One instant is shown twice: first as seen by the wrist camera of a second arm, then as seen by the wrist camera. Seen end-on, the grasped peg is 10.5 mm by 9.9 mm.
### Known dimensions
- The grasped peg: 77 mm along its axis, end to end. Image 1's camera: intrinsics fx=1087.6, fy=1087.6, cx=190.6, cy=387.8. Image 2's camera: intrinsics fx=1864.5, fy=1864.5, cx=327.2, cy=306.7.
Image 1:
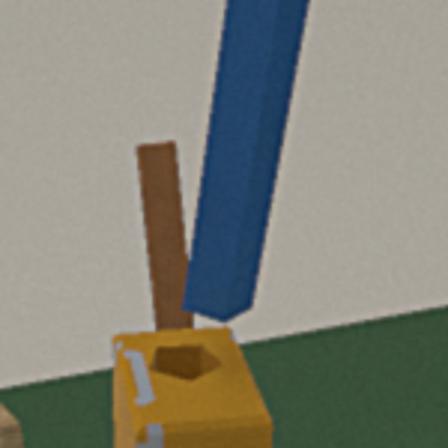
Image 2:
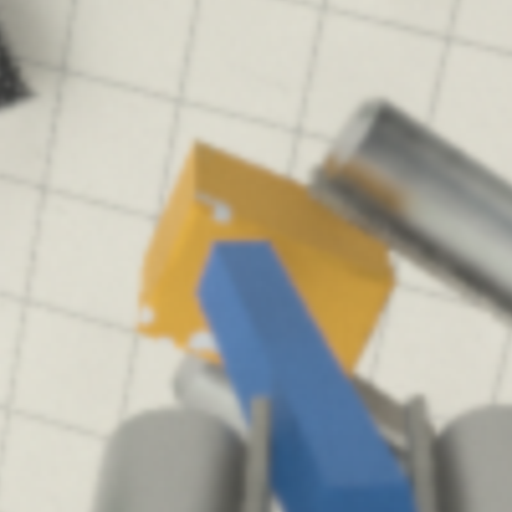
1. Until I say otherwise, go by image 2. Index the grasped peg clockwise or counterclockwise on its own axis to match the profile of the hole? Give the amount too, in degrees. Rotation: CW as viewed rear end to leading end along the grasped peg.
Clockwise, 3 degrees

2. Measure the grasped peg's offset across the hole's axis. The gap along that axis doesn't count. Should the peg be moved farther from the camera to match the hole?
Yes

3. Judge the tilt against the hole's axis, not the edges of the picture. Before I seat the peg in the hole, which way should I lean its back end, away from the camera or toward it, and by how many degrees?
Away from the camera, by 3 degrees.

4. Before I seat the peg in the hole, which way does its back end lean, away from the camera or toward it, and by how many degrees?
Toward the camera, by 3 degrees.

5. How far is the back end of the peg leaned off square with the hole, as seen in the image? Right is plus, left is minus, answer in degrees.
6°

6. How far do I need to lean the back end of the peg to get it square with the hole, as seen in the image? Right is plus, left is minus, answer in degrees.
-6°
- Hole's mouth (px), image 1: (184, 361)
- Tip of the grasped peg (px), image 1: (214, 303)
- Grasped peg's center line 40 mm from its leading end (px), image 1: (260, 21)
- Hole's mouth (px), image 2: (244, 300)
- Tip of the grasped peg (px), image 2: (240, 278)
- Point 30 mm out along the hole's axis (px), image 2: (250, 394)
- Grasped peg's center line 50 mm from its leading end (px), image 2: (310, 422)
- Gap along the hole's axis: 7.6 mm
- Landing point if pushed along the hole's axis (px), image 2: (239, 257)
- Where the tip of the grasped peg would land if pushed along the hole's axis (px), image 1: (213, 349)
